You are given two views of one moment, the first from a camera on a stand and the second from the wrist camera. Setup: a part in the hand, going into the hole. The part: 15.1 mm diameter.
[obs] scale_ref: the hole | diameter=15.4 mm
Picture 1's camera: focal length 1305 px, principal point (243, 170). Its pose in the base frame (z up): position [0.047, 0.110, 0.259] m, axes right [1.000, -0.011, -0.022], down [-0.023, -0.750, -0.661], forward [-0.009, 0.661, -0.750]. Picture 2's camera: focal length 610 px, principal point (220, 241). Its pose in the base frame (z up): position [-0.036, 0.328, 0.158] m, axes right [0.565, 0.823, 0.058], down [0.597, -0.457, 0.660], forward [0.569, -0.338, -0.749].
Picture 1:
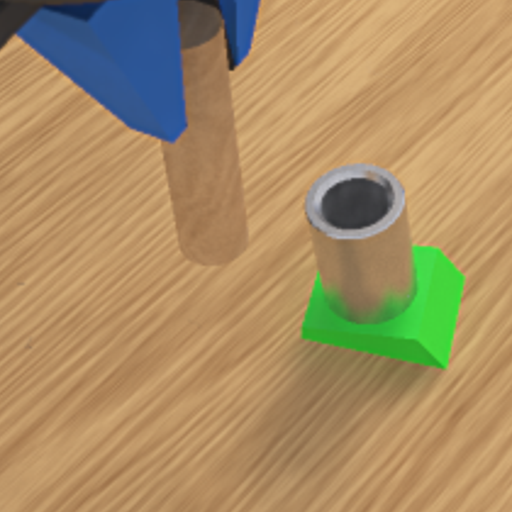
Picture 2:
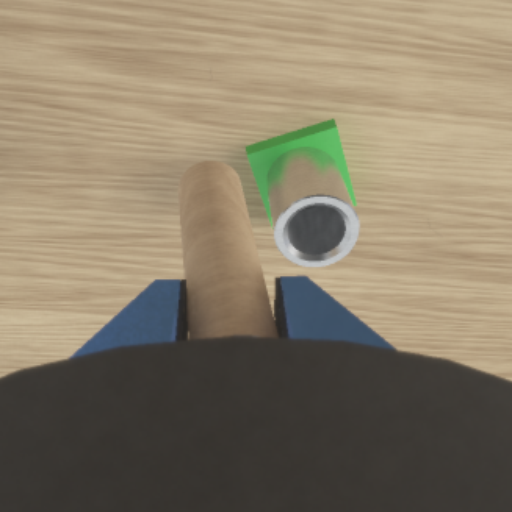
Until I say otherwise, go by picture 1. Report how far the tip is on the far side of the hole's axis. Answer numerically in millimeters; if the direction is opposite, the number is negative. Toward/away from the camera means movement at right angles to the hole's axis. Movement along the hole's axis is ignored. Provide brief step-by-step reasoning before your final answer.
Picture 1: tip at (214, 239), hole at (353, 199)
Picture 2: tip at (209, 188), hole at (317, 233)
Let g be the gap along the axis, d the offset away from picture 1's camera, and s the offset to the right in picture 1
s ≈ -31.6 mm
In picture 1 it looks -2.9 mm out along the axis: 0.68 g + 0.73 d + 0.06 s = -2.9
In picture 2 it looks -16.6 mm out along the axis: 0.53 g - 0.38 d + 0.76 s = -16.6
Solving: g = 7.8 mm, d = -8.6 mm
Answer: -8.6
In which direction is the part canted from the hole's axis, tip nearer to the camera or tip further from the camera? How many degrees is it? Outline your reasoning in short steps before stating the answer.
If it were straight, the part would be seen about 43° from end-on
It's seen about 44° from end-on
Its rear end leans 44 - 43 = 1° further from the camera, so its tip points nearer to the camera
Answer: nearer, 1°
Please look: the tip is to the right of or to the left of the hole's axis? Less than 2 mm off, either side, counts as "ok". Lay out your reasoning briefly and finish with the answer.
Tip at (214, 239), hole at (353, 199)
Gap along the axis ≈ 7.6 mm
Pushed straight in, it lands at (221, 262)
Its miss has a component of 144.1 px to the left
Scale that way ≈ 4.56 px/mm
Offset = 144.1 / 4.56 = 31.6 mm
Answer: left
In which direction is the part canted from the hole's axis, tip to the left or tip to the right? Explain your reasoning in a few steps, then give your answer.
Tip at (214, 239)
50 mm back along its center line: (186, 56)
If it were straight, that would be at (159, 66)
The difference has a component of 28.5 px to the right
At about 5.36 px/mm, that's 28.5 / 5.36 = 5.3 mm
Its rear end leans asin(5.3 / 50) = 6° that way, so its tip points to the left
Answer: left
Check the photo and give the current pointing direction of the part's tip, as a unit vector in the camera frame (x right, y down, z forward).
[0.09, 0.72, 0.69]
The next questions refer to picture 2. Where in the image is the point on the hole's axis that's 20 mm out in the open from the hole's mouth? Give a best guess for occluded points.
(328, 276)
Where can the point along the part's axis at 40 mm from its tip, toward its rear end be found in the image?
(226, 298)
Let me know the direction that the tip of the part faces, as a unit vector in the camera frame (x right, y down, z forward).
[-0.09, -0.58, 0.81]
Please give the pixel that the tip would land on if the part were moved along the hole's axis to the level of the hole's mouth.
(210, 175)
